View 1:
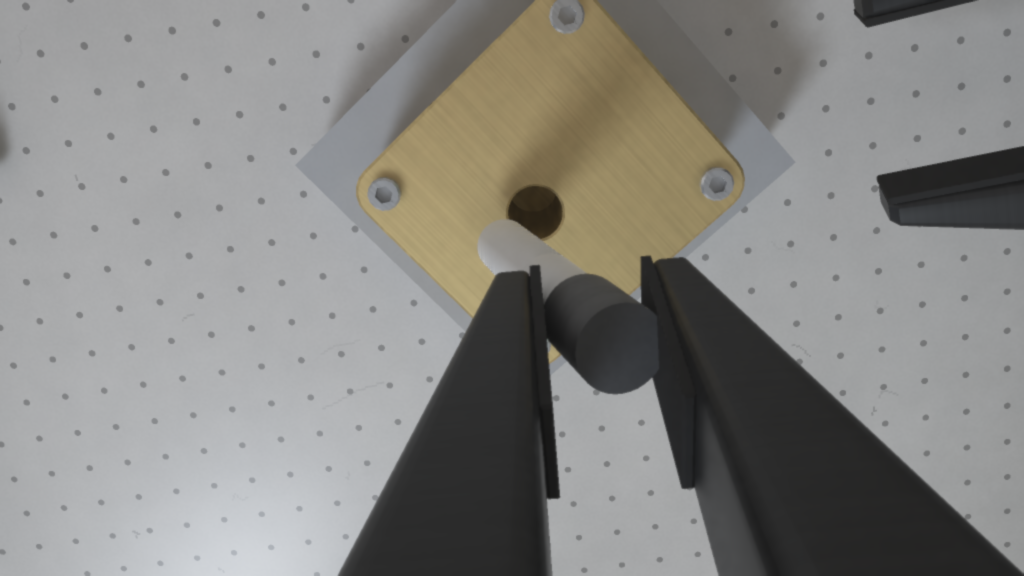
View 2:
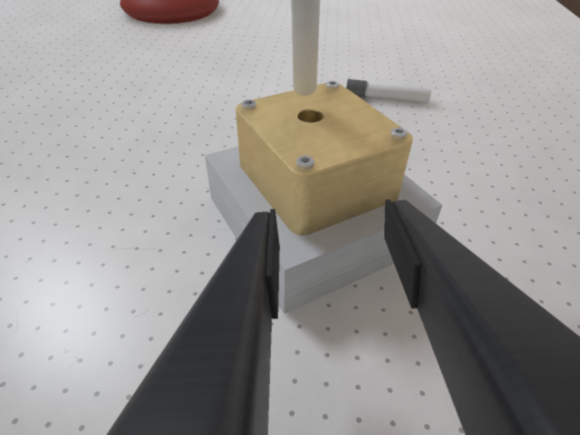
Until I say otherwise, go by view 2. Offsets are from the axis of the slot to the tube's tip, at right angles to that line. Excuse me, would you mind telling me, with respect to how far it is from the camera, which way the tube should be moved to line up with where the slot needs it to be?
Nearer the camera
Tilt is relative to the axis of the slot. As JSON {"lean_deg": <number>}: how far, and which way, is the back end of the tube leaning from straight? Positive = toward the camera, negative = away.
{"lean_deg": 15}
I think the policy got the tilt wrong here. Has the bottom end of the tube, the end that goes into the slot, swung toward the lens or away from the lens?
away
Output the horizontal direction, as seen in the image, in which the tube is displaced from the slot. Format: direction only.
left
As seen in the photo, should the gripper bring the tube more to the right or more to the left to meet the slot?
It should bring it more to the right.
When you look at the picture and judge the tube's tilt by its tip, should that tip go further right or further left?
The tip should go further left.
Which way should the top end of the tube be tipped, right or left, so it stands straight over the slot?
It should be tipped right.
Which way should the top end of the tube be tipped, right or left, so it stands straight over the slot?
It should be tipped right.
